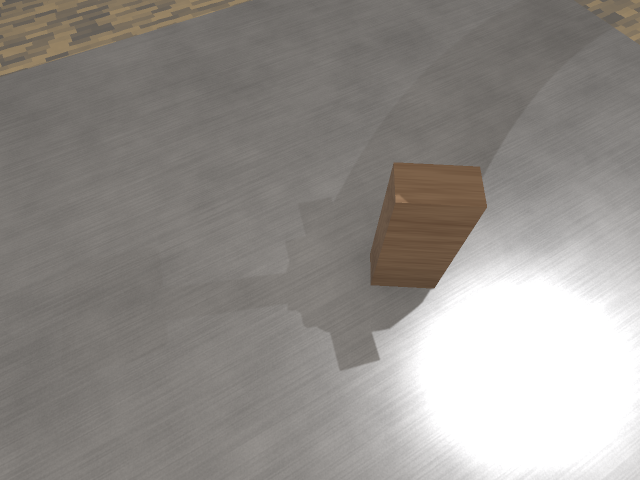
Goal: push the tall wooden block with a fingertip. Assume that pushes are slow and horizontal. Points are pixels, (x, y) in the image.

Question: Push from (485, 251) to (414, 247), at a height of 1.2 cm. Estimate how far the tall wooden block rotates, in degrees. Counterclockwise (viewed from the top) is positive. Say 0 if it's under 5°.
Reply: 21
